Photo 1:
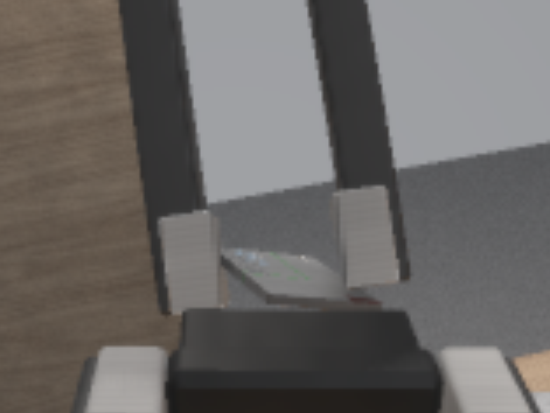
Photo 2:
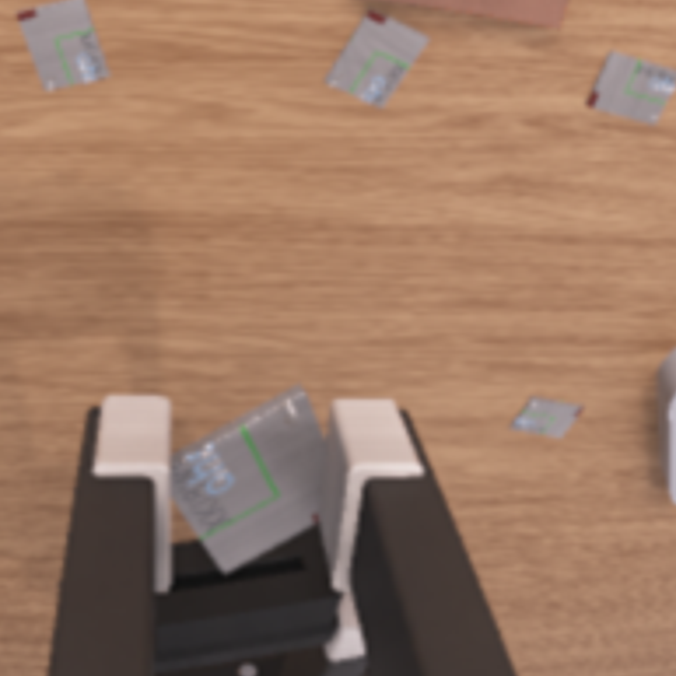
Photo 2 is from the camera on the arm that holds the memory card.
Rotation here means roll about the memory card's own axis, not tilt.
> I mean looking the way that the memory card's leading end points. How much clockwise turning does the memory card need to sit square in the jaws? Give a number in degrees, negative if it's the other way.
22
